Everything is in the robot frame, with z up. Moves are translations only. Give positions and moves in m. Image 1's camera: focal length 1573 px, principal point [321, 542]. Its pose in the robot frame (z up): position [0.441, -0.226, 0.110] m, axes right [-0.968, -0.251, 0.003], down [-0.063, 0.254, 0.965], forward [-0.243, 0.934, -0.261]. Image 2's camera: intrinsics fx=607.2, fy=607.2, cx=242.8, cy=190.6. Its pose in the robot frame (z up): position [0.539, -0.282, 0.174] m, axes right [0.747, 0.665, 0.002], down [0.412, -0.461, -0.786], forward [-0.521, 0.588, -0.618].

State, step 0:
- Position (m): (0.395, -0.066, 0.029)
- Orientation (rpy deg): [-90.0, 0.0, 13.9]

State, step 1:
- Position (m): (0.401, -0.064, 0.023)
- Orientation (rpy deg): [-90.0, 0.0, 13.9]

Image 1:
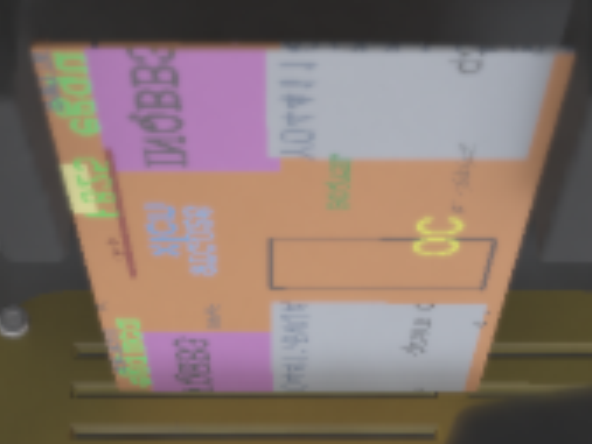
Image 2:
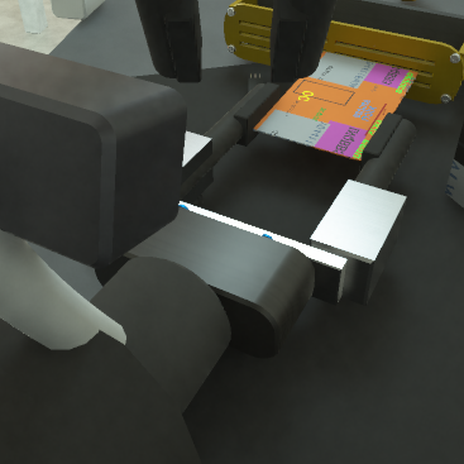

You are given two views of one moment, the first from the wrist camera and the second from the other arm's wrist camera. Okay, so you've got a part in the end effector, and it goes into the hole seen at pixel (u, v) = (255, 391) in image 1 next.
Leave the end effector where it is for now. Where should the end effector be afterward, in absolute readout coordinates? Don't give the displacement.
(0.401, -0.064, 0.023)
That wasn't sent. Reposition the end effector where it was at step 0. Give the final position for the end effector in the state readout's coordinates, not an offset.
(0.395, -0.066, 0.029)
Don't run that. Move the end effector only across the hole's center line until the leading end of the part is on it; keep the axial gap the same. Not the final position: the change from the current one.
(0.006, 0.002, 0.000)
